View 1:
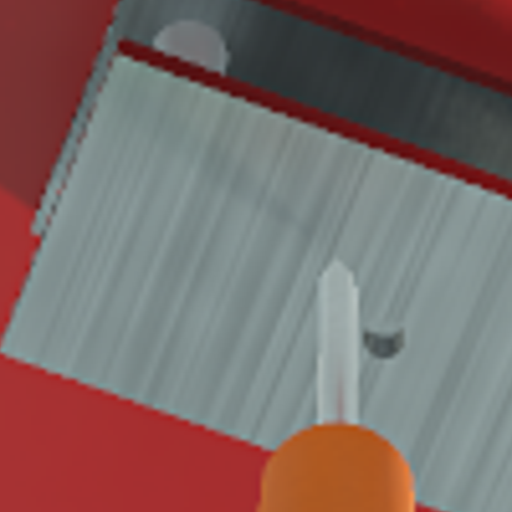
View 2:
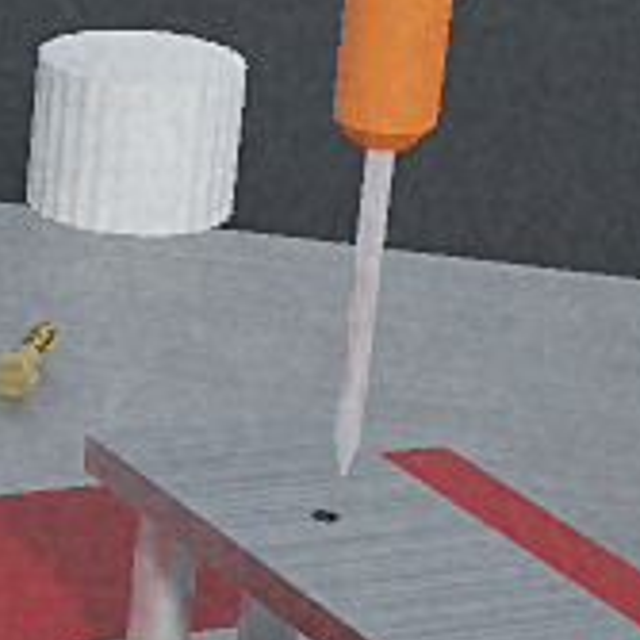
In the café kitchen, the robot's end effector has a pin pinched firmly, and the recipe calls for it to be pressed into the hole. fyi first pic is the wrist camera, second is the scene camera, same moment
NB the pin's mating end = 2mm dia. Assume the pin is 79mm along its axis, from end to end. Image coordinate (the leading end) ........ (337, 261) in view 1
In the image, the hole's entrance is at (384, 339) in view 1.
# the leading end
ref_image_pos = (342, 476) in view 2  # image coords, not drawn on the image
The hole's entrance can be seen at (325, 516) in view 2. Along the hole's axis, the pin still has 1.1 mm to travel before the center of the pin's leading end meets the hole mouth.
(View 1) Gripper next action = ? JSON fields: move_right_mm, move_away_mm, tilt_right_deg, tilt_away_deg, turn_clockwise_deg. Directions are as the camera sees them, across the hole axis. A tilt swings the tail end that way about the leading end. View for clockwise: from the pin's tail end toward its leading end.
{"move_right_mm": 2.8, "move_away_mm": 5.5, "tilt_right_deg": 0, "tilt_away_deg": 0, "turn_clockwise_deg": 0}
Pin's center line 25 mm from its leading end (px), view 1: (337, 457)
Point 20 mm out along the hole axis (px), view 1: (389, 496)
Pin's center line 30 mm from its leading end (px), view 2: (386, 102)
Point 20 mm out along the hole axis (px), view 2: (354, 267)
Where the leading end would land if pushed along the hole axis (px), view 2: (341, 489)
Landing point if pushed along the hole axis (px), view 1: (337, 253)
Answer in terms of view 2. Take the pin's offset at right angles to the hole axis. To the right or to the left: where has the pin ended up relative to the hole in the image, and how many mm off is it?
To the right, 0.9 mm
